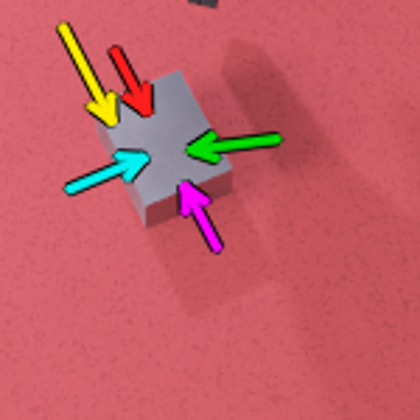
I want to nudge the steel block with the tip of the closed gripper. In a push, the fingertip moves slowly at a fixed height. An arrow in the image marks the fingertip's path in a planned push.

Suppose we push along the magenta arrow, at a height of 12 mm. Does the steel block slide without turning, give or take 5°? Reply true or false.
true
